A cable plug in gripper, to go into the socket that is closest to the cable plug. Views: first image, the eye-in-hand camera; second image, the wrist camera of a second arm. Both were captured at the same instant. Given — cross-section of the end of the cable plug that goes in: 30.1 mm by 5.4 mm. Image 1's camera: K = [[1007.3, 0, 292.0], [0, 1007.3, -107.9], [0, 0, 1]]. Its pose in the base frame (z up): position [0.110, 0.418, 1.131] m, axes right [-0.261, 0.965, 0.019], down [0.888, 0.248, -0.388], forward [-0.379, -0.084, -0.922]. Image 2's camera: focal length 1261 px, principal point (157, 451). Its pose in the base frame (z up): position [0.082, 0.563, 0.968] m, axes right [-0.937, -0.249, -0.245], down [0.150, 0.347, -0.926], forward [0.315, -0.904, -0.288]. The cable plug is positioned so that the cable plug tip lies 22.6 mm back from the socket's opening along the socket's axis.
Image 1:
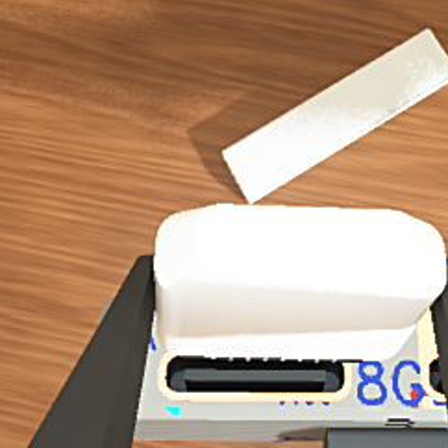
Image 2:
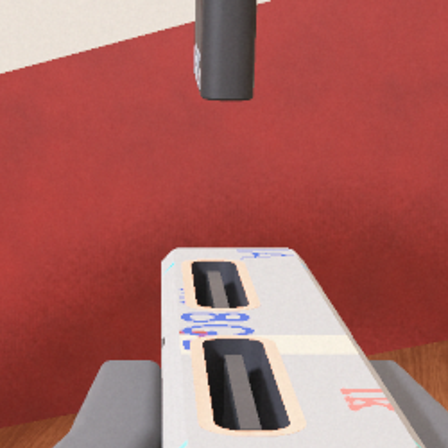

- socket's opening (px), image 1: (255, 374)
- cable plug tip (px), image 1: (273, 342)
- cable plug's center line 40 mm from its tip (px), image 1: (301, 257)
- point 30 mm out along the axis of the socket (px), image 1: (256, 329)
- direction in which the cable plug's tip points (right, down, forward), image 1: [-0.10, 0.61, 0.79]
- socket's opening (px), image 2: (217, 282)
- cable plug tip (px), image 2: (221, 85)
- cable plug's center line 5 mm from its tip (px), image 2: (222, 38)
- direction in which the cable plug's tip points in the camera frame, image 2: [-0.01, 0.93, 0.37]
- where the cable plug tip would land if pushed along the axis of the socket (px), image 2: (218, 286)
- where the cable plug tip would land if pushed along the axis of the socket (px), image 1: (270, 374)
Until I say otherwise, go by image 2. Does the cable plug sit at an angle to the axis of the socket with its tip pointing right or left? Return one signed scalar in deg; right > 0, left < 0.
-1
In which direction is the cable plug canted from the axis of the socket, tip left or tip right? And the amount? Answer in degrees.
left, 1 degree
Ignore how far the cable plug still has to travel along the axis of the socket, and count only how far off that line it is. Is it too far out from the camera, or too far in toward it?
Too far in toward the camera, 2.6 mm.
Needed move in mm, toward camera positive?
-2.6 mm
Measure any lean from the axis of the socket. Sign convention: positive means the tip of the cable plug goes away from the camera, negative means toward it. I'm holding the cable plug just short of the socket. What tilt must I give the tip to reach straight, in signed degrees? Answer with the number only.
-4
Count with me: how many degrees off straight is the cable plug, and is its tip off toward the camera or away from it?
4 degrees, away from the camera.
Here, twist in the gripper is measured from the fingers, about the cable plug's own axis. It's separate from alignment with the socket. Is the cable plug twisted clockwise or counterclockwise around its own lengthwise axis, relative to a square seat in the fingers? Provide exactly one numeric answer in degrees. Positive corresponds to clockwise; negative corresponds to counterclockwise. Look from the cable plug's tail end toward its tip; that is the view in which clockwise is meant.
0
